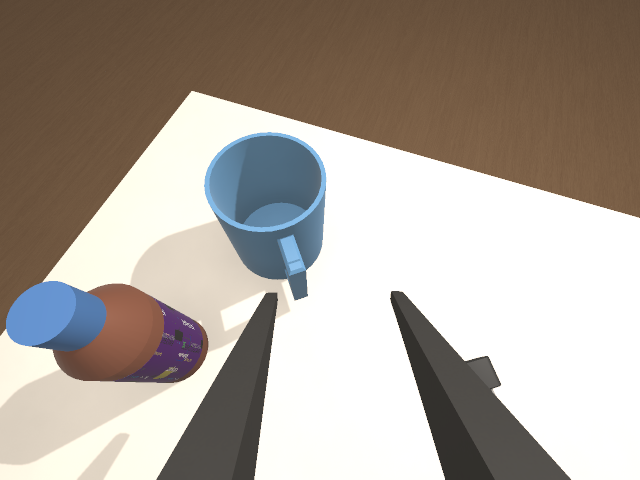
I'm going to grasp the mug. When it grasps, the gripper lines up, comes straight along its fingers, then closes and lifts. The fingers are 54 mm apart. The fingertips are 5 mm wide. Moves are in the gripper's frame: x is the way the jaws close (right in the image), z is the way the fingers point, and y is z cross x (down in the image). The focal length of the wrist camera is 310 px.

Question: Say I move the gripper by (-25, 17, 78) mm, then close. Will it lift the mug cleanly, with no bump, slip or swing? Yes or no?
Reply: Yes
